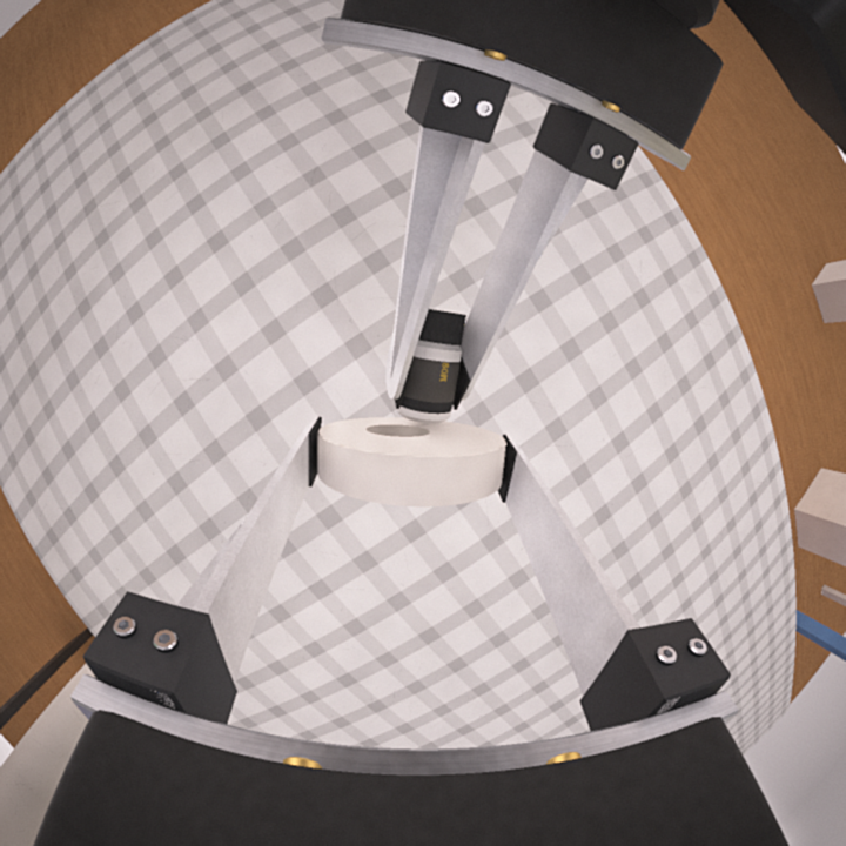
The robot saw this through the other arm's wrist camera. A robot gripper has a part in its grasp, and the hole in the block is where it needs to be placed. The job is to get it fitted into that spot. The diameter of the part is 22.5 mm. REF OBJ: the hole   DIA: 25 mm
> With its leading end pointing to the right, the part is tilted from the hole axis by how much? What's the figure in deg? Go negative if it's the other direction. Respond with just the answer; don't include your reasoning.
-5

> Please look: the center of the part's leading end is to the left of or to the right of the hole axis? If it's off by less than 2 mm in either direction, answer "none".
right

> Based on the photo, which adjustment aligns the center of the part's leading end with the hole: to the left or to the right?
left

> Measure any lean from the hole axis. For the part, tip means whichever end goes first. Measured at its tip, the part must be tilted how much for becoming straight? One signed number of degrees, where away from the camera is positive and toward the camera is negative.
-8°

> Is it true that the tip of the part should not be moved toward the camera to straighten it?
No

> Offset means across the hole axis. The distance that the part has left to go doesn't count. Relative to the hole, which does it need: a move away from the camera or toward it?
toward

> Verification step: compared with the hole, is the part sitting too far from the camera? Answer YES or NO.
YES

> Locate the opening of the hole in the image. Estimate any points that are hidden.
[398, 430]

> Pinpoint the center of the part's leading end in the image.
[422, 416]

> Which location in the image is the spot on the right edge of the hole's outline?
[430, 432]

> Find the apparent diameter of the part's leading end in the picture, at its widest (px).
45

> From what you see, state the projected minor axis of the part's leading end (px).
12

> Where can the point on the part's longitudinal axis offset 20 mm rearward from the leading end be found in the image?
[430, 368]

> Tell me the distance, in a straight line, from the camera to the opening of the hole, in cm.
15.1 cm

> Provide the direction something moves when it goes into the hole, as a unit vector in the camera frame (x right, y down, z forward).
[-0.06, 0.98, 0.16]

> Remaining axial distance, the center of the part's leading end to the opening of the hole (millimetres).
4.7 mm

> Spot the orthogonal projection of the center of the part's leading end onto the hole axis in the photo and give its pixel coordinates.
[398, 418]

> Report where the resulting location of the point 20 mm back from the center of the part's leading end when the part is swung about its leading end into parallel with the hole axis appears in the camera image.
[425, 366]

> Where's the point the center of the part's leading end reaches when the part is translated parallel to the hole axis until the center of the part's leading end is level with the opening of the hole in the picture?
[421, 427]
